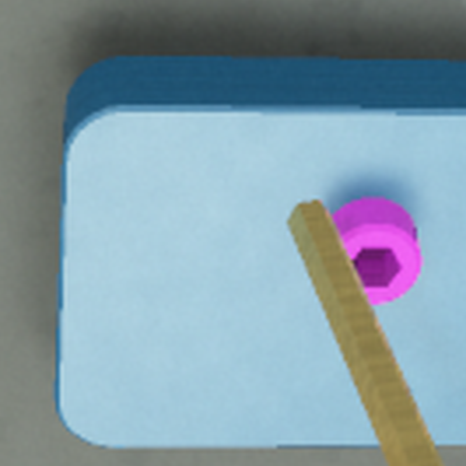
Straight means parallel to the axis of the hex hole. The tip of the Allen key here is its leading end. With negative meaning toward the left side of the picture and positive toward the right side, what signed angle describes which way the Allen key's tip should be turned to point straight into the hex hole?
+9°

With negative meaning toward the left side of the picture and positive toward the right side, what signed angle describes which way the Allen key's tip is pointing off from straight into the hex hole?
-9°

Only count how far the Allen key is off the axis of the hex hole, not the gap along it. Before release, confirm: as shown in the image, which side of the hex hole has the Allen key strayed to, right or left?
Left

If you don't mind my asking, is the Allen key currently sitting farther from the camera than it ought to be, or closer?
closer
